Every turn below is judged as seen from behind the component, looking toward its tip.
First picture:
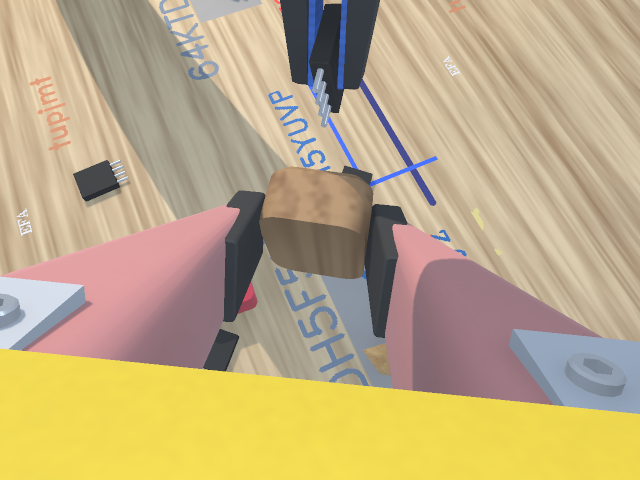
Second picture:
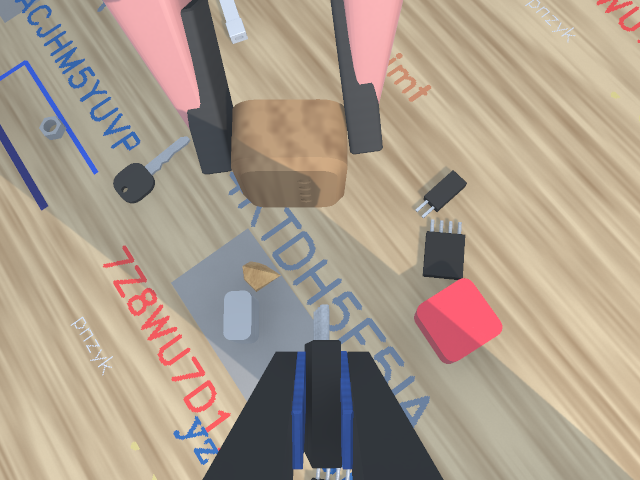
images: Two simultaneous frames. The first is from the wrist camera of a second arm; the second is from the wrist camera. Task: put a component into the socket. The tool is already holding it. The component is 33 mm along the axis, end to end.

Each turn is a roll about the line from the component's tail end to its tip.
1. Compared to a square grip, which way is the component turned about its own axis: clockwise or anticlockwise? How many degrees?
Clockwise, 6°

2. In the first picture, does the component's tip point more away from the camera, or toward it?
Toward
